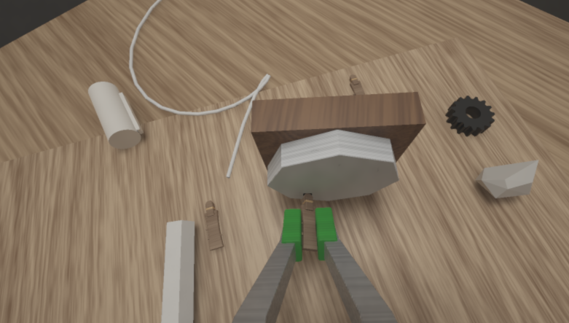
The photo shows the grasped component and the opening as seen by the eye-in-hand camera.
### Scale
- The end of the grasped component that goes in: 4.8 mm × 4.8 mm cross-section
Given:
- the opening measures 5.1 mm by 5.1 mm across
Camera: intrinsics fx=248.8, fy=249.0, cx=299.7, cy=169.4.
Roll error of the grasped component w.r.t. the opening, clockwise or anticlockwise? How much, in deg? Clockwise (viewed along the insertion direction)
Unclear from this view: probably between 53° clockwise and 1° anticlockwise. A closer look or another angle would help.
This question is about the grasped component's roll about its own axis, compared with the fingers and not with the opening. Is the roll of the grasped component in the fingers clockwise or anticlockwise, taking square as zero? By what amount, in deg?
Can't tell exactly from this view: probably between 44° clockwise and 10° anticlockwise. A closer look or another angle would help.
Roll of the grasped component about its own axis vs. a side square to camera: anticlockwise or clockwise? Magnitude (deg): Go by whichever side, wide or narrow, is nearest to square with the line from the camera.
Hard to tell from this view: somewhere between 48° clockwise and 7° anticlockwise. I'd look again from closer, or from another side.
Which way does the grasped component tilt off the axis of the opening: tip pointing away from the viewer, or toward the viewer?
away
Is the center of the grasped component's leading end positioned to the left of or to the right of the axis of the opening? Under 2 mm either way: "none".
none
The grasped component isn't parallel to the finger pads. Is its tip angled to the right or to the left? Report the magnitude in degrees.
0°
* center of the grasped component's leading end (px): x=307, y=194
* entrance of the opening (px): x=307, y=194
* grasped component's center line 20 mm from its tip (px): x=308, y=228
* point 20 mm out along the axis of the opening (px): x=309, y=230
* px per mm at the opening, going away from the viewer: 0.5
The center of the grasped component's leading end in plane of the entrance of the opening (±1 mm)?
yes
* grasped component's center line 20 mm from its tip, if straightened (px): x=309, y=231
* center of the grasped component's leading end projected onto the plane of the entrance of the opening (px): x=307, y=193
